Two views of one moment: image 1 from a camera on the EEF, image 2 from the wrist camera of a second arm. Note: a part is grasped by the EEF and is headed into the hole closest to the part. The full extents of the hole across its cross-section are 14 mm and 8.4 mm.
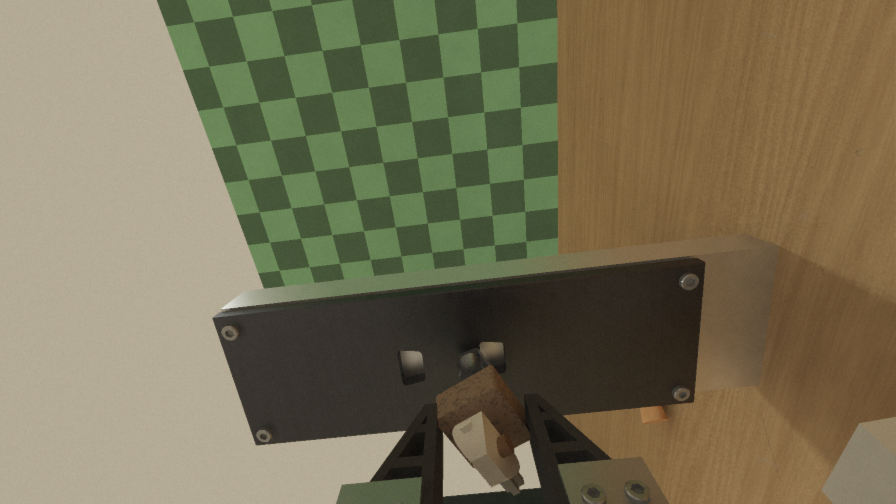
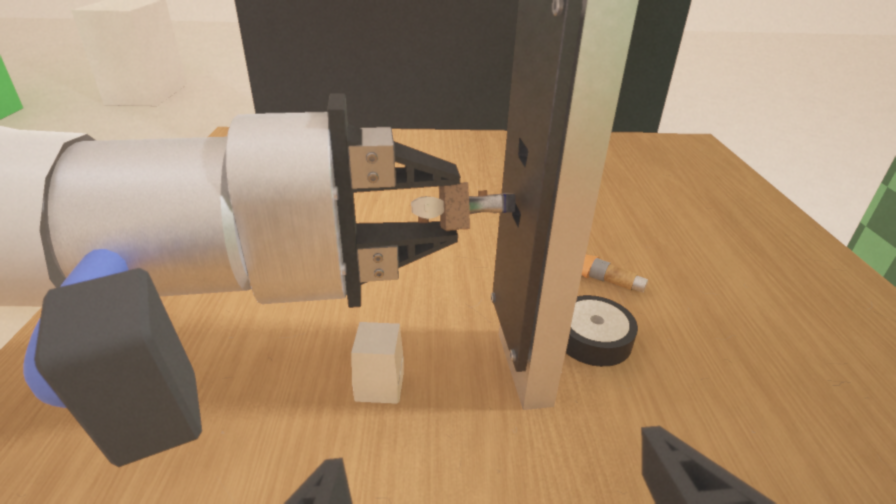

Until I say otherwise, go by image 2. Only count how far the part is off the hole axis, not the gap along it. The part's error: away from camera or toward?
Toward the camera.
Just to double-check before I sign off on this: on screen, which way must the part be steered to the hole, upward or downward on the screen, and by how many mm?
Downward, 5 mm
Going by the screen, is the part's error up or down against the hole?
The error is up on the screen.
